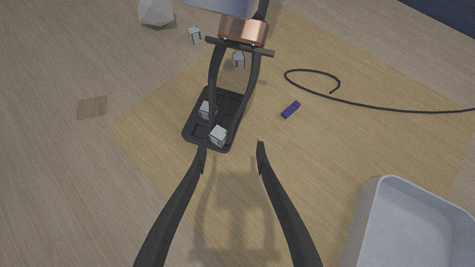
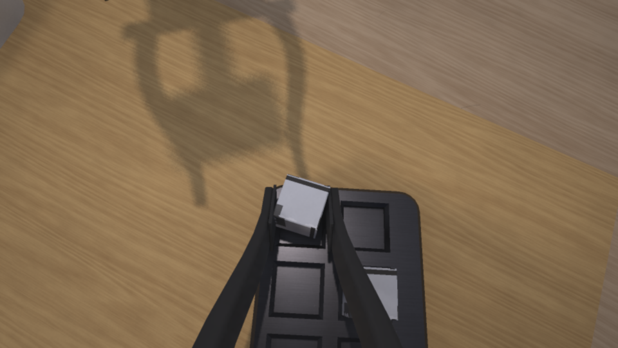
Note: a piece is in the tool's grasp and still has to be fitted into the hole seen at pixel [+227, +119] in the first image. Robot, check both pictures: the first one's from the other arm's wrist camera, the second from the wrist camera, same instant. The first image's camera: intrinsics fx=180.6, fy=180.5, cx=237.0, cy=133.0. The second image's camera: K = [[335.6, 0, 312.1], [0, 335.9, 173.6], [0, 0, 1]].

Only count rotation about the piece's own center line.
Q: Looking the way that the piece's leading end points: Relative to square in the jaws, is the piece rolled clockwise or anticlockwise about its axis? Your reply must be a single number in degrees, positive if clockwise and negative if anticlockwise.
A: 17
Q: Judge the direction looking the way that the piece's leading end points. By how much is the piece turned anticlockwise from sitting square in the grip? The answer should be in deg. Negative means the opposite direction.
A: -17
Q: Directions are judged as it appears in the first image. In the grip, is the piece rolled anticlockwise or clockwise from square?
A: clockwise
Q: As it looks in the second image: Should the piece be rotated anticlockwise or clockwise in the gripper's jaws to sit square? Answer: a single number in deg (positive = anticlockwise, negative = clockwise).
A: 17
